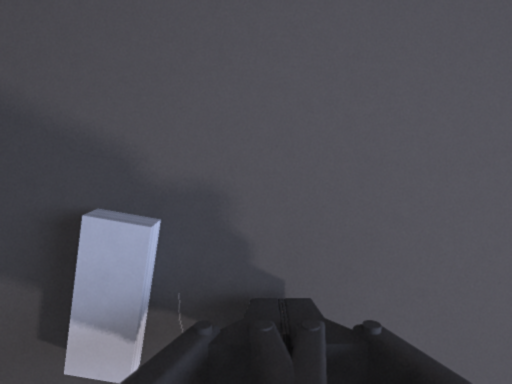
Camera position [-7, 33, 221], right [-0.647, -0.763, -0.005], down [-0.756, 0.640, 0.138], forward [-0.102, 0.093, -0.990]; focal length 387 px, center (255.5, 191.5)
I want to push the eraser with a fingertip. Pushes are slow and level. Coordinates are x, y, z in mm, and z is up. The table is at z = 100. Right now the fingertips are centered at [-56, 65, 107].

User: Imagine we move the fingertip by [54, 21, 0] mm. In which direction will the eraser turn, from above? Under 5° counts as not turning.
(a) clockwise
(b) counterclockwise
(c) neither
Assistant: b

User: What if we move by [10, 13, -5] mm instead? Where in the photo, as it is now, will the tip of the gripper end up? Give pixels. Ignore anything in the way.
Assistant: [228, 321]

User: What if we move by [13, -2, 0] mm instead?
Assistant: [258, 291]
